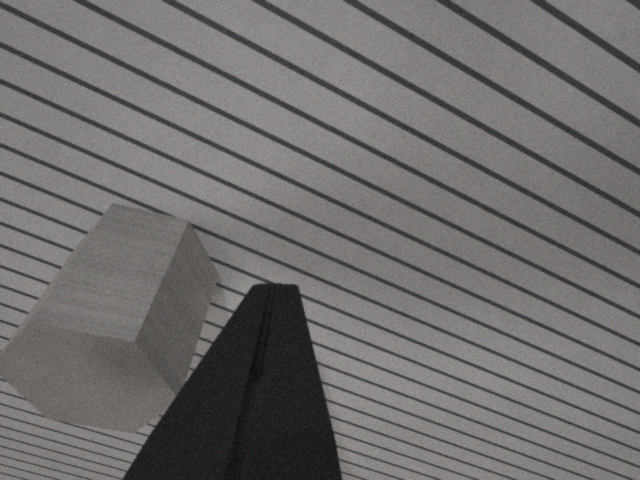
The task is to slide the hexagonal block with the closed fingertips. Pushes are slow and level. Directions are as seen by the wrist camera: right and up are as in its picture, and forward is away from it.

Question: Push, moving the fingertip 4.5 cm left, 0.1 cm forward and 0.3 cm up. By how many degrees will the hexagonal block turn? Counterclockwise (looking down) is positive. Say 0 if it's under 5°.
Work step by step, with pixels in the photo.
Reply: The push goes from (277, 290) to (87, 278).
In the photo, it goes mostly left.
The center of mass is at (122, 313). Projected to the push's height, it's at (119, 319).
The push's line passes above the center of mass.
Pushing left, above the center of mass, turns it counterclockwise.
Answer: 49
